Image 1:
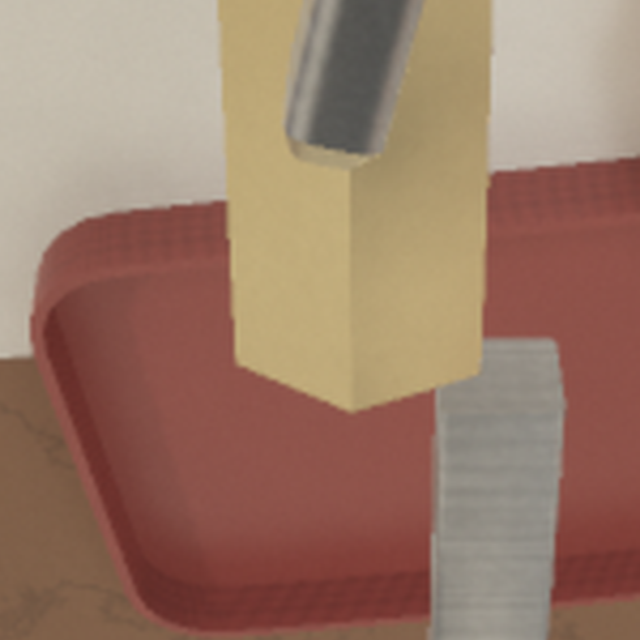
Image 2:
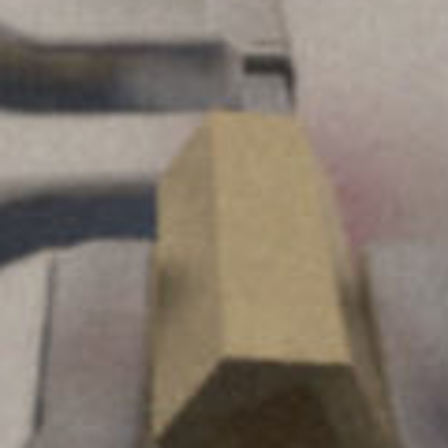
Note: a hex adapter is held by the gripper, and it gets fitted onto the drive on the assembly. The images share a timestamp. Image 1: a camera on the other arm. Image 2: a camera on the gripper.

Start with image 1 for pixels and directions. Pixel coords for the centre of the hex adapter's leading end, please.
[363, 333]

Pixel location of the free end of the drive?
[499, 375]

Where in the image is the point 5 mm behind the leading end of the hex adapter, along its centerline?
[362, 247]

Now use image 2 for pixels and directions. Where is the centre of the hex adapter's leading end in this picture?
[247, 182]

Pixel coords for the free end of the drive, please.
[270, 240]

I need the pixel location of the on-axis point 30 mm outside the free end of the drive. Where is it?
[295, 441]

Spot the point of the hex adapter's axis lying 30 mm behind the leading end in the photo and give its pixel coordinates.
[268, 382]

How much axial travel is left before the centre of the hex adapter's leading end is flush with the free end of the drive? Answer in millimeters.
4 mm

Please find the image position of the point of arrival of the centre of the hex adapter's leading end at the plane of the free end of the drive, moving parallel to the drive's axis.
[244, 161]

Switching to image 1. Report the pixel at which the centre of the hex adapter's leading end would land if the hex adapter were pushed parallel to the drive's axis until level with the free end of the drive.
[363, 402]

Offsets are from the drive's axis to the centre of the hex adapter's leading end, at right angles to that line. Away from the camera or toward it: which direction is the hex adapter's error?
Toward the camera.

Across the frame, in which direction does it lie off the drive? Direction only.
left

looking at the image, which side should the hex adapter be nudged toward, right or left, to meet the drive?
right

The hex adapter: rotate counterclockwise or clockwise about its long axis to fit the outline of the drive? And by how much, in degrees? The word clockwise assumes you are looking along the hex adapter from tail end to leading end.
Clockwise, 26°

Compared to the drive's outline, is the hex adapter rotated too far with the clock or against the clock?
against

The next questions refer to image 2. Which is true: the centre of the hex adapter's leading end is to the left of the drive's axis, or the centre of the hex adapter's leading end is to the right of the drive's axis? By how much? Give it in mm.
Left, 1 mm
